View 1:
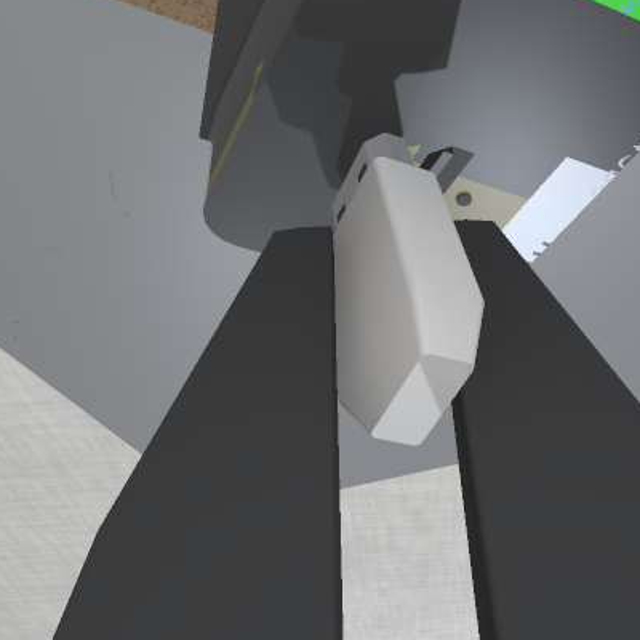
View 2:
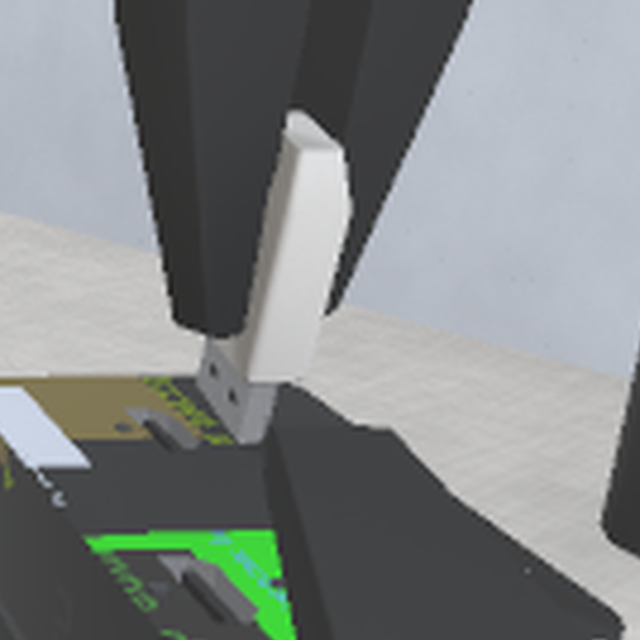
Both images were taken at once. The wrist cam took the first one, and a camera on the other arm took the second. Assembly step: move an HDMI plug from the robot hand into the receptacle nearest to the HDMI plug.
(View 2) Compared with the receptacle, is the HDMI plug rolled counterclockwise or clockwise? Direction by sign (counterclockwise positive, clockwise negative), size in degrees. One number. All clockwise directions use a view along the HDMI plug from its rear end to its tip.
0
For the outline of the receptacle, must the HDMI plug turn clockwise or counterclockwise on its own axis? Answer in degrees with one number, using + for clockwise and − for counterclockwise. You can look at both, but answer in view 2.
0
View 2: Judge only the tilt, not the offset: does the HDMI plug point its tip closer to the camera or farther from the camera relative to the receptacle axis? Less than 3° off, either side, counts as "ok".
farther
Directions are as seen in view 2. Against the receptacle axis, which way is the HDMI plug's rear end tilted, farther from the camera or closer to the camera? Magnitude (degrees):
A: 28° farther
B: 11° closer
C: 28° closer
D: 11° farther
B
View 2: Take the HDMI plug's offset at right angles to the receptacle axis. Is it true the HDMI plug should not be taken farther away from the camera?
Yes
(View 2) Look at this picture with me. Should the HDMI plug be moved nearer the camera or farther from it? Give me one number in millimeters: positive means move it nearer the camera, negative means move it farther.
+4 mm
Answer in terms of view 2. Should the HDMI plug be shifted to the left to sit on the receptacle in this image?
Yes
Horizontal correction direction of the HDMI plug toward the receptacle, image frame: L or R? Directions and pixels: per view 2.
L
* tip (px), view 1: (363, 178)
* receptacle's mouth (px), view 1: (427, 186)
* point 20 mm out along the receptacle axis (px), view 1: (443, 311)
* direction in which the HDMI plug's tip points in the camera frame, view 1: [-0.11, -0.59, 0.80]
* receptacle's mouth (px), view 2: (165, 428)
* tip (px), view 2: (233, 413)
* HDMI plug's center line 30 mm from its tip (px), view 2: (288, 186)
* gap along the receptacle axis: 2 mm
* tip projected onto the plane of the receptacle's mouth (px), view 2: (231, 425)
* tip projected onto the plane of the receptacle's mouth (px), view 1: (363, 169)
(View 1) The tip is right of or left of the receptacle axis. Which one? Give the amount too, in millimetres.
left, 8 mm
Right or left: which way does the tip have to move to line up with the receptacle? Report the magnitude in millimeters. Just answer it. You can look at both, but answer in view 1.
right, 8 mm
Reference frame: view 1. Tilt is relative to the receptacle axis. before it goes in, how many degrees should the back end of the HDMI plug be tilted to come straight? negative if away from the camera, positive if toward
-10°
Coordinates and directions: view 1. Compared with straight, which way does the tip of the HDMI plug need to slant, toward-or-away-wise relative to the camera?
Toward the camera
